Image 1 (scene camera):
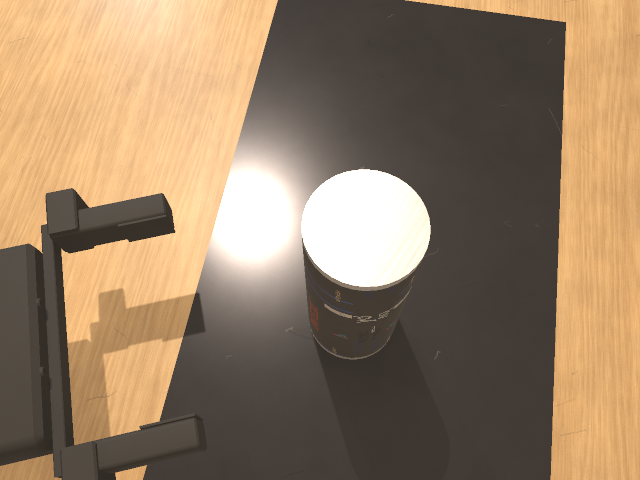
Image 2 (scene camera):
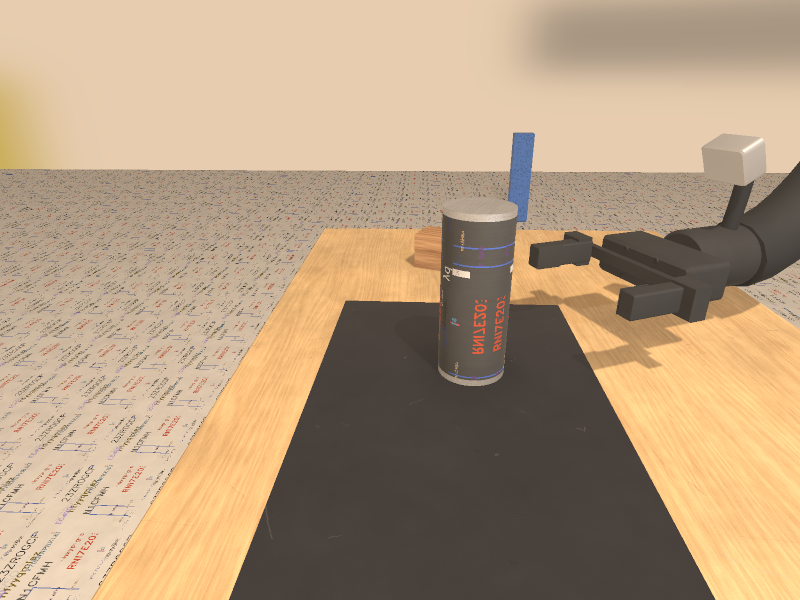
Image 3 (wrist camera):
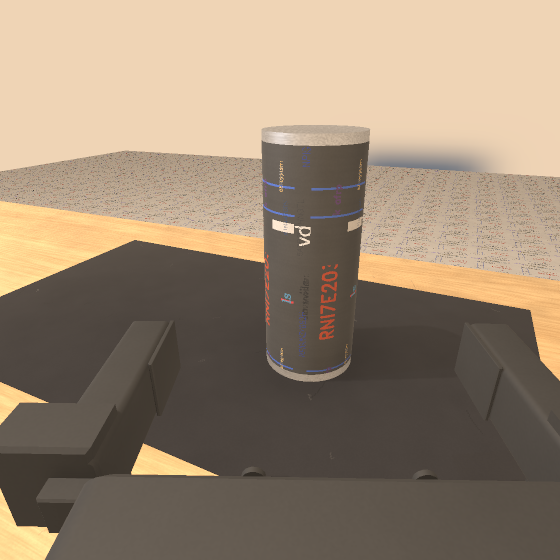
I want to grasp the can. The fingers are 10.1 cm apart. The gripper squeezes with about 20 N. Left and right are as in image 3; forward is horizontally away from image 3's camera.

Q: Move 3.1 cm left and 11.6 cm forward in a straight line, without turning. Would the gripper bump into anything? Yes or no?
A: Yes
